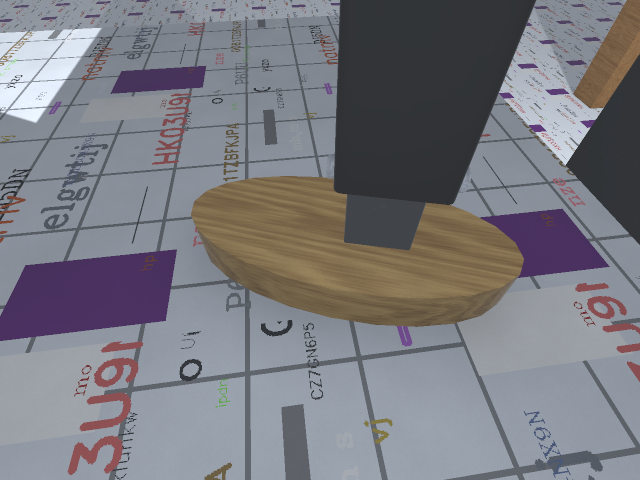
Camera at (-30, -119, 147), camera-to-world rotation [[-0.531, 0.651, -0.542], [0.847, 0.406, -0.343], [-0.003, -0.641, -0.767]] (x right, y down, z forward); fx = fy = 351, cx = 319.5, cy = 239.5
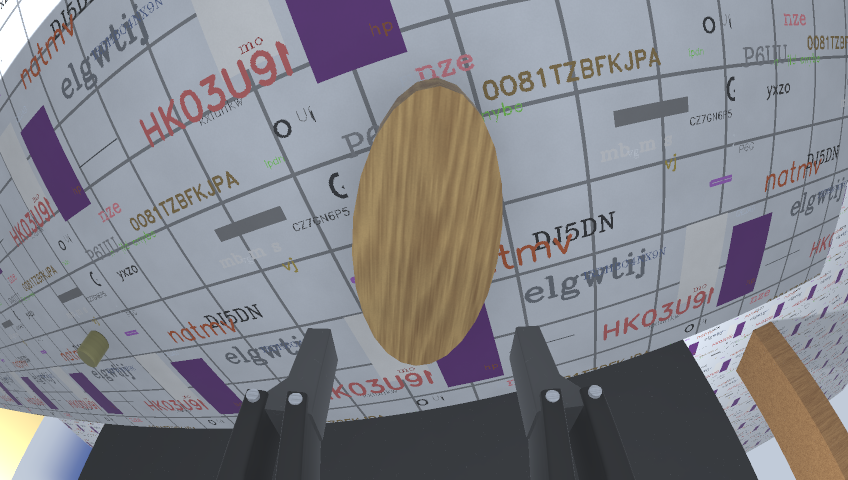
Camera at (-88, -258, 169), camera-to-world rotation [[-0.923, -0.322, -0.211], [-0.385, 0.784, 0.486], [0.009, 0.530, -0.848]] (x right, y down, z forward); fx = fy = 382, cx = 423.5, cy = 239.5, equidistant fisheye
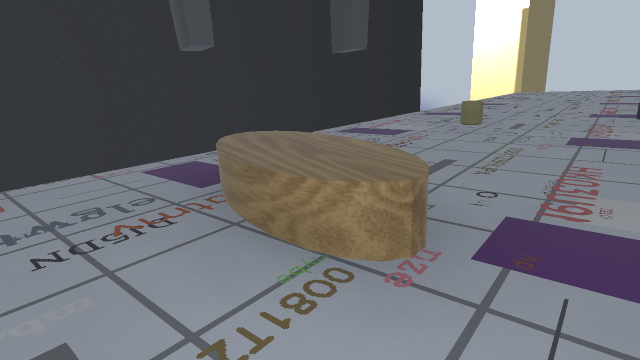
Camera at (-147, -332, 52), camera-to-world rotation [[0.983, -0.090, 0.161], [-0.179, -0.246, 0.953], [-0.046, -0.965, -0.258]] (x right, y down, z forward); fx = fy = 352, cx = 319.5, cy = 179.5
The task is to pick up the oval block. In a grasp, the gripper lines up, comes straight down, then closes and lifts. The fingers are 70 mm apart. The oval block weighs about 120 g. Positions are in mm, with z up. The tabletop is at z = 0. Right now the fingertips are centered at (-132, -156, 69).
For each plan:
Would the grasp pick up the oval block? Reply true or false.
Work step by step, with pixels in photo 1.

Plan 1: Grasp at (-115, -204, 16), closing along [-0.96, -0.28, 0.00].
Open fingertips: (237, 283) and (289, 182)
Their height above the table: 16 mm
Way in: clear.
The fingers overlap it by 9 mm from their tips.
Width at the pads: 60 mm
Once gripped, the pads press on it about 10° from head-on.
Weight: about 120 g
Center of mass: (345, 244), 40 mm horizontally from the middle of where it's gripped
The pads can hold that.
Answer: true
